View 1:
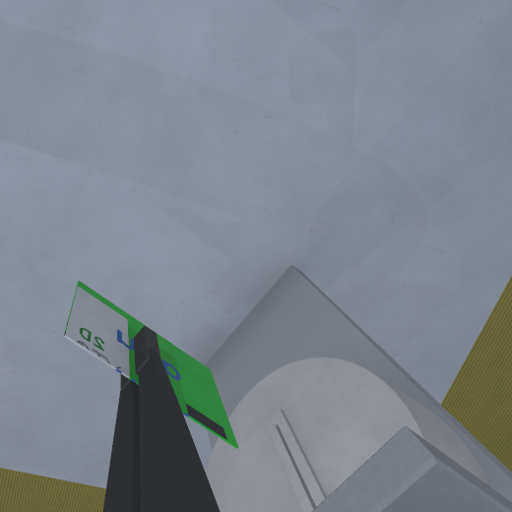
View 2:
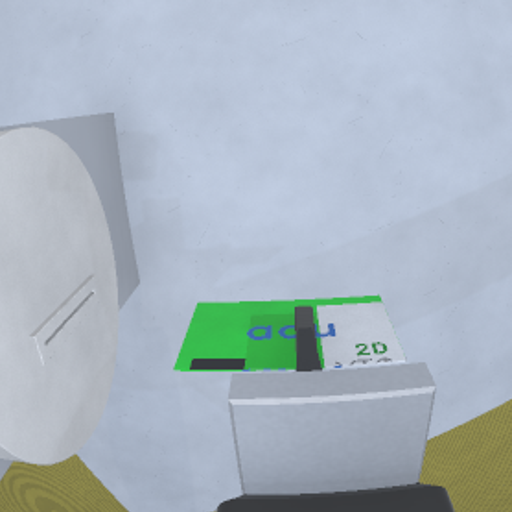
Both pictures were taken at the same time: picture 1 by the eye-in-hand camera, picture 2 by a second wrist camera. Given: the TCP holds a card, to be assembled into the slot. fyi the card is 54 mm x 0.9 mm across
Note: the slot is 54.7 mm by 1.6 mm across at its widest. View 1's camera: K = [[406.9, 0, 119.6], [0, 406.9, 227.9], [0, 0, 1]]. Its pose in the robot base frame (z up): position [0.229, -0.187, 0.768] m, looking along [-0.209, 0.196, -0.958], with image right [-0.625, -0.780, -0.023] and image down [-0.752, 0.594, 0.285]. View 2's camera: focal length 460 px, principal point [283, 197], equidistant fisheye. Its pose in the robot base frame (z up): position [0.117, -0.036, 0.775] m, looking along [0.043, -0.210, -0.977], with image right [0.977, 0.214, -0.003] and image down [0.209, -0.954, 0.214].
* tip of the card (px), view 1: [222, 404]
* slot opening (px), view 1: [294, 464]
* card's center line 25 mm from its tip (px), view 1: [180, 376]
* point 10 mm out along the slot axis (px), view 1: [278, 455]
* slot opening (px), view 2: [72, 314]
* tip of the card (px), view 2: [186, 332]
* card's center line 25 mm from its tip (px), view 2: [245, 332]
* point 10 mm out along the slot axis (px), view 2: [92, 314]
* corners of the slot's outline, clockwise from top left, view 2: [94, 289], [94, 292], [47, 345], [46, 341]
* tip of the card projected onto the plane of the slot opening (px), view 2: [76, 334]
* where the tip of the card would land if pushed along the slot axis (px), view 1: [307, 455]
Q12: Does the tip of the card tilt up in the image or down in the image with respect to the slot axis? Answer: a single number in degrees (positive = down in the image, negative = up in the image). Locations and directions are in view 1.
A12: 2.2
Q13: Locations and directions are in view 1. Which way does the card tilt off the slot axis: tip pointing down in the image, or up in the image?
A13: down
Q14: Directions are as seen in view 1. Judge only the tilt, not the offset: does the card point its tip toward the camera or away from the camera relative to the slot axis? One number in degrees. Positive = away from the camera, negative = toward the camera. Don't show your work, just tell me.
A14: 1.2
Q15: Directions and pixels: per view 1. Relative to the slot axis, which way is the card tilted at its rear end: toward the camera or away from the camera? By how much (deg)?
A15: 1.2° toward
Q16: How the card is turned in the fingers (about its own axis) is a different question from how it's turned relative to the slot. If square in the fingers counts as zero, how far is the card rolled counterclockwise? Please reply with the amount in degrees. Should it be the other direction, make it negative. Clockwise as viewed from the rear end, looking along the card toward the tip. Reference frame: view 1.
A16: 0.0
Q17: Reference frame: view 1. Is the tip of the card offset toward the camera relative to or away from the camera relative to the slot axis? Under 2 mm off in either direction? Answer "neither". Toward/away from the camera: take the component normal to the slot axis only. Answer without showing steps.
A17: toward
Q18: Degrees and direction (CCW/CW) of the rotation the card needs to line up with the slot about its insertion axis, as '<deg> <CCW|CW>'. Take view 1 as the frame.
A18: 2.3 CW
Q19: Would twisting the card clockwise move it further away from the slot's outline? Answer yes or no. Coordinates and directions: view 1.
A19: No
